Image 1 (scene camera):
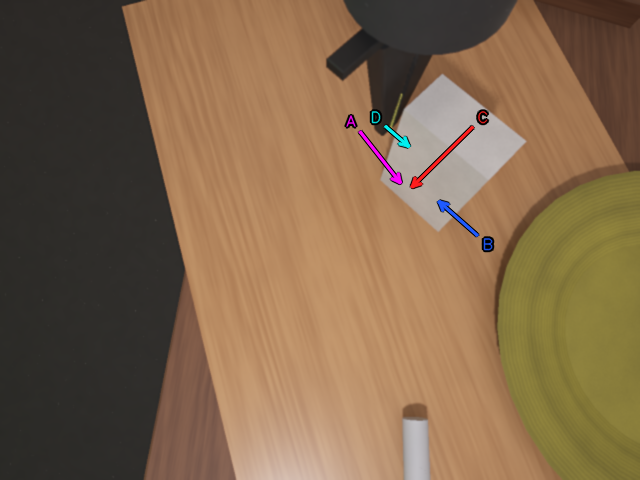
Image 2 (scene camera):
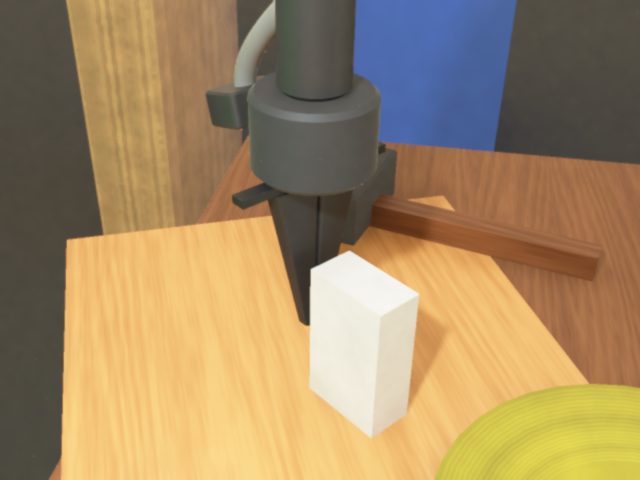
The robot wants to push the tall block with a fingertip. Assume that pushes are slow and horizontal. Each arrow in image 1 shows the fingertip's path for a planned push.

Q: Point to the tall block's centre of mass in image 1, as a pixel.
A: [439, 164]
